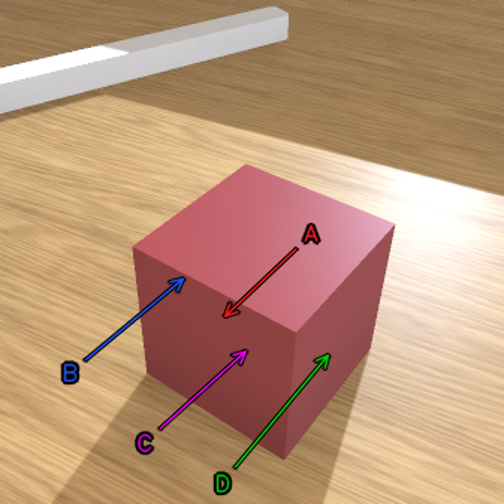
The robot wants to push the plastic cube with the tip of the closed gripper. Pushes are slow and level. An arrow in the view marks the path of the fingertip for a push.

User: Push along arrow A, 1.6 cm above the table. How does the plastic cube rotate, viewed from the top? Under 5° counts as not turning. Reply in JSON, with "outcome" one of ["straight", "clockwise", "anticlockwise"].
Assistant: {"outcome": "anticlockwise"}
